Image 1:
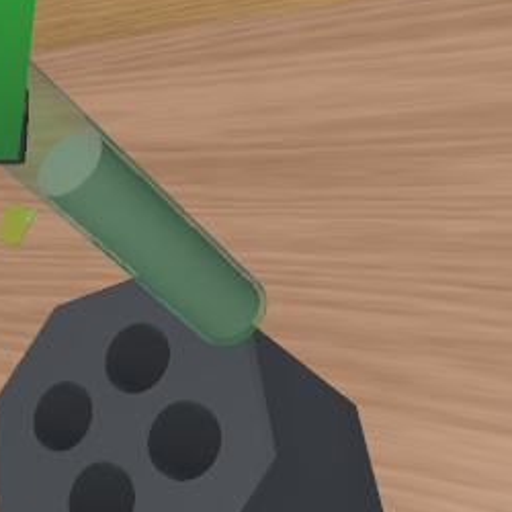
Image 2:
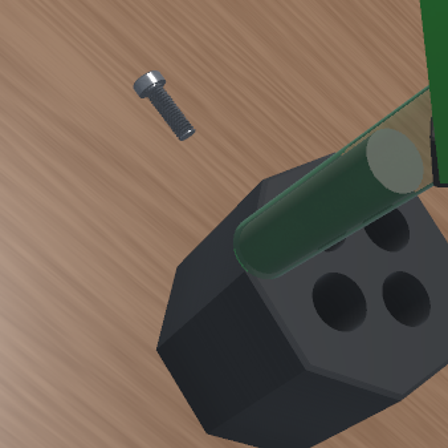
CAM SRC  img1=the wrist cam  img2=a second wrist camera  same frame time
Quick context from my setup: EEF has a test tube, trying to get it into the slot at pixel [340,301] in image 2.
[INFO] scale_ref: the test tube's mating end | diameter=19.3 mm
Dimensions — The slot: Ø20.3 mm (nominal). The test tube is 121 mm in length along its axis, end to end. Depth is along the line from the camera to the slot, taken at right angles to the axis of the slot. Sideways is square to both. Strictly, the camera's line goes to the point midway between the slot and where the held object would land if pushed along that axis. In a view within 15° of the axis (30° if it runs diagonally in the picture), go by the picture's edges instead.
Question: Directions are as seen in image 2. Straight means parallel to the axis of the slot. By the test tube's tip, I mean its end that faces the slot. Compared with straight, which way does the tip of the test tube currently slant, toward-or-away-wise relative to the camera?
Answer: Away from the camera

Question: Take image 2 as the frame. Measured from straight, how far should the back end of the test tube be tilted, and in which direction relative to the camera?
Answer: 5°, away from the camera

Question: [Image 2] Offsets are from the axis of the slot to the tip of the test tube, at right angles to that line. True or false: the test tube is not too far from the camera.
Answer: True

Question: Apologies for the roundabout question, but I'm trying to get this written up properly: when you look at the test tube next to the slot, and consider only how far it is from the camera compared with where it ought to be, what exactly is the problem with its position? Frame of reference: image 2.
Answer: It's too close to the camera

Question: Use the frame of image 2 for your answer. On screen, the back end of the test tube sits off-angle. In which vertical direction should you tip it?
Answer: Up

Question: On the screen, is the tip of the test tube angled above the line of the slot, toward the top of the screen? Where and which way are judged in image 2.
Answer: Yes

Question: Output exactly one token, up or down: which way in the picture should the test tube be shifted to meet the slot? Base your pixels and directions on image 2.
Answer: down

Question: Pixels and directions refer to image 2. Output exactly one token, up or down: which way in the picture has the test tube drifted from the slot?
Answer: up
